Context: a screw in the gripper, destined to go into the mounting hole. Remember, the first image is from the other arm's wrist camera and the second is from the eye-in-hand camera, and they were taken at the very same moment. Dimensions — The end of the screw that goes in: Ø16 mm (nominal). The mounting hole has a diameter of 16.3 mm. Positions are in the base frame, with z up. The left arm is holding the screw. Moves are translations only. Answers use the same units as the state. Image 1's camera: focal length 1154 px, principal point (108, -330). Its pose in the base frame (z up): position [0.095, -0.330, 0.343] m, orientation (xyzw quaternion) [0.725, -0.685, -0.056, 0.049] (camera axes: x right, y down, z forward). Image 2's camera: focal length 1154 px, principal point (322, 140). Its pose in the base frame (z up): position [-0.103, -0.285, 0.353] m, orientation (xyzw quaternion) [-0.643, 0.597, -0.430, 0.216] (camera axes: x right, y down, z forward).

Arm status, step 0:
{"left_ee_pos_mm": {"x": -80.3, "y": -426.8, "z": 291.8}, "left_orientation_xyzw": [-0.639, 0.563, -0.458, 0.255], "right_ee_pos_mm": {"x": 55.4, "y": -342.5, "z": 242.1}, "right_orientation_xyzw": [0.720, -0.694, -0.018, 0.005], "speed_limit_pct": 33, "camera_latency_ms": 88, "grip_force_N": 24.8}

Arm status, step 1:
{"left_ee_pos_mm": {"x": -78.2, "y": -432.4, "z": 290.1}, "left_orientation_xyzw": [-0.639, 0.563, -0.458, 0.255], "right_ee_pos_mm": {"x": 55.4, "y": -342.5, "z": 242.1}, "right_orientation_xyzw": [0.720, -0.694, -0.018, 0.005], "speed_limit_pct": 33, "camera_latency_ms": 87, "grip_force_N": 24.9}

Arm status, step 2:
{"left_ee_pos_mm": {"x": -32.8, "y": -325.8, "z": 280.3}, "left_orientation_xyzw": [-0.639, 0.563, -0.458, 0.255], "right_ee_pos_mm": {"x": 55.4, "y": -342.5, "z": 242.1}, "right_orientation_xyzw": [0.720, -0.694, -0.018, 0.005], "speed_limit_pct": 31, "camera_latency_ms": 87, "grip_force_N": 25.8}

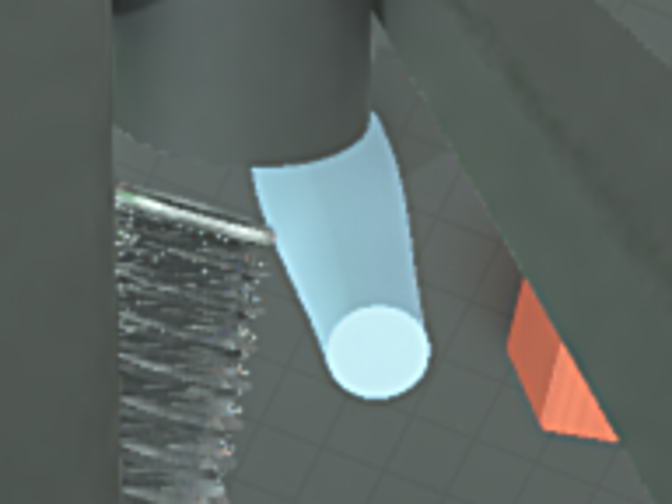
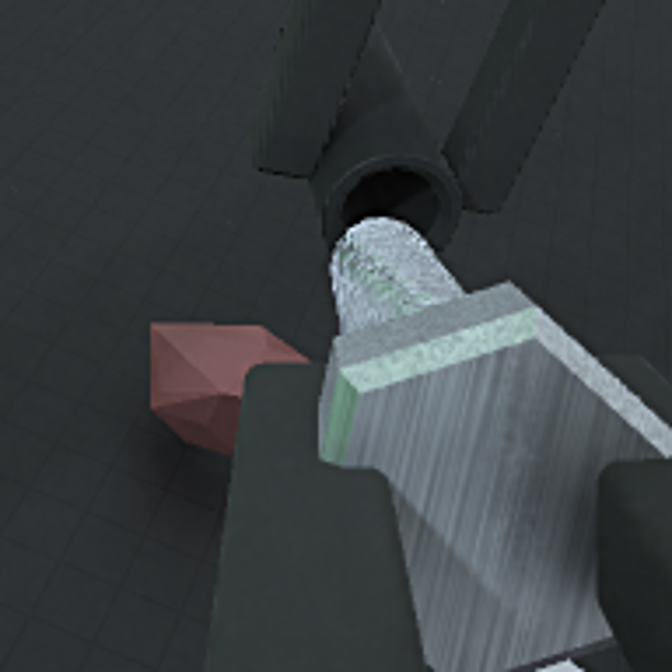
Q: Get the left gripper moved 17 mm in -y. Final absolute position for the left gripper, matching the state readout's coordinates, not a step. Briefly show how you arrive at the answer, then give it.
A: Now at {"x": -32.8, "y": -325.8, "z": 280.3}
Move by {"x": 0.0, "y": -17.0, "z": 0.0}
x: -32.8 + 0.0 = -32.8
y: -325.8 - 17.0 = -342.8
z: 280.3 + 0.0 = 280.3
=> {"x": -32.8, "y": -342.8, "z": 280.3}
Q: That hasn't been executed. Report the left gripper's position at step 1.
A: {"x": -78.2, "y": -432.4, "z": 290.1}
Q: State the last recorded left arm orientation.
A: [-0.639, 0.563, -0.458, 0.255]
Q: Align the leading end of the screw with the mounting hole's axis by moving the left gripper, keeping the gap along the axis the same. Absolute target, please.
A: {"x": -32.3, "y": -328.9, "z": 283.6}
